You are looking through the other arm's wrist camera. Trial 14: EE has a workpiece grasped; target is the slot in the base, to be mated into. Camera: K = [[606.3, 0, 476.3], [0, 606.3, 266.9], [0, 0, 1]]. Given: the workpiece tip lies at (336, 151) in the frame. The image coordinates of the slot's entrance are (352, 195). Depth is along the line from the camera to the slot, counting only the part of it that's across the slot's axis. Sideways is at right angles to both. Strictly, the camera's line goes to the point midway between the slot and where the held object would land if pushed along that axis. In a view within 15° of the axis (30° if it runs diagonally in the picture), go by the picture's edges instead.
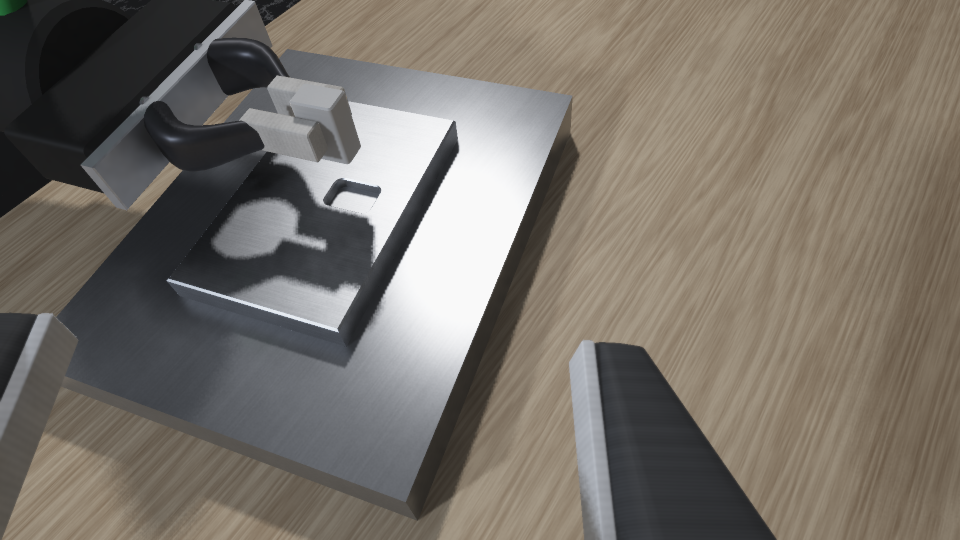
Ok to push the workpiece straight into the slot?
Yes. It's lined up and straight, so slide it straight in.
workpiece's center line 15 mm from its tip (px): (325, 122)
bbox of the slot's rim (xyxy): [321, 177, 382, 213]
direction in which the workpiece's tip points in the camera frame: [0.08, 0.58, 0.81]
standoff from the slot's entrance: 24.9 mm
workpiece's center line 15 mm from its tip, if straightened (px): (325, 122)
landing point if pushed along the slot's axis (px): (352, 195)
